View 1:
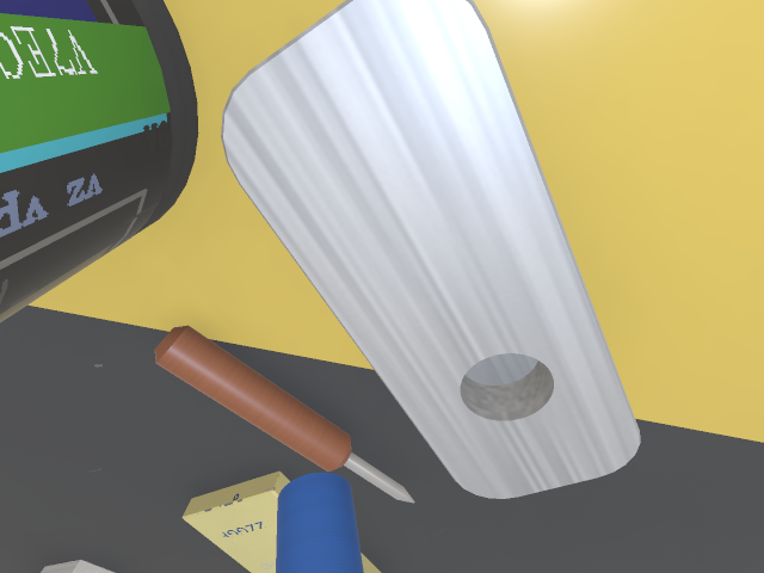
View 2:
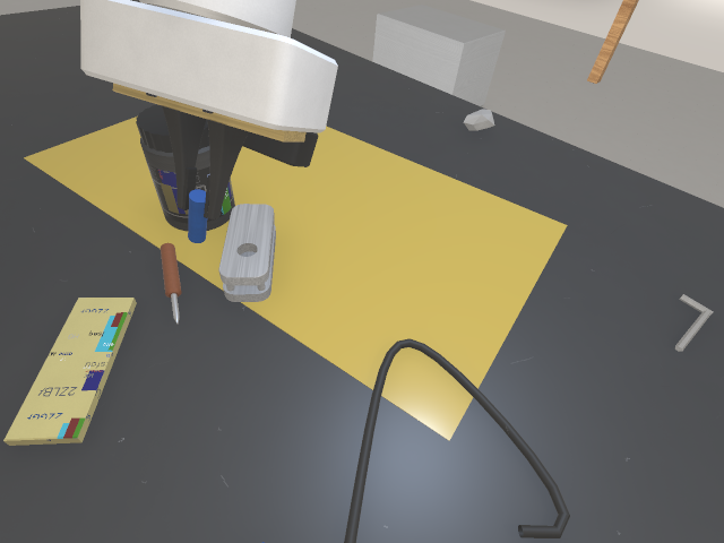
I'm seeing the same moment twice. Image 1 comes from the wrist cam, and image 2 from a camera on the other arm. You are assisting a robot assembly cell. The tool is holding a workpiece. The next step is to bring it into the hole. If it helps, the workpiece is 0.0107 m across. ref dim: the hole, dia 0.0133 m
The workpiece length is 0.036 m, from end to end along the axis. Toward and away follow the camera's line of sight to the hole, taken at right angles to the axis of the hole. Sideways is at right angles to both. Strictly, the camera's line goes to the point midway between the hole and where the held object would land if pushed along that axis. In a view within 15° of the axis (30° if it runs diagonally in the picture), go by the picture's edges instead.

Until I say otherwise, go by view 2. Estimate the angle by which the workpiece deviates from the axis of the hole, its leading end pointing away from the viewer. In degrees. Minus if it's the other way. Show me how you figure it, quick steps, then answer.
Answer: If it were straight, the workpiece would be seen about 51° from end-on
It's seen about 41° from end-on
Its rear end leans 51 - 41 = 10° toward the viewer, so its leading end points away from the viewer
Answer: 10

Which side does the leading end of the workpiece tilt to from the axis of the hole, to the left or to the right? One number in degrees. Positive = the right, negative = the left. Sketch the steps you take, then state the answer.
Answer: Leading end at (197, 237)
30 mm back along its center line: (198, 203)
If it were straight, that would be at (186, 198)
The difference has a component of 11.0 px to the right
At about 1.81 px/mm, that's 11.0 / 1.81 = 6.1 mm
Its rear end leans asin(6.1 / 30) = 12° that way, so its leading end points to the left
Answer: -12
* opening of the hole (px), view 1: (506, 389)
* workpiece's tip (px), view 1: (315, 497)
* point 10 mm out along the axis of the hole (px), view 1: (521, 447)
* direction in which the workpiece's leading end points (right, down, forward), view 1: [-0.20, -0.48, 0.86]
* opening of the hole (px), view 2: (247, 249)
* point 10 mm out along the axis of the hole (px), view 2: (245, 238)
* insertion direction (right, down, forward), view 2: [-0.08, 0.70, 0.71]
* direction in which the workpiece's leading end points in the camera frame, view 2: [-0.33, 0.59, 0.74]
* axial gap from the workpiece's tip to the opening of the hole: 9.8 mm
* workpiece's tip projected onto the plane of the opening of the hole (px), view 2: (200, 248)
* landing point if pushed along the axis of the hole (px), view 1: (328, 441)
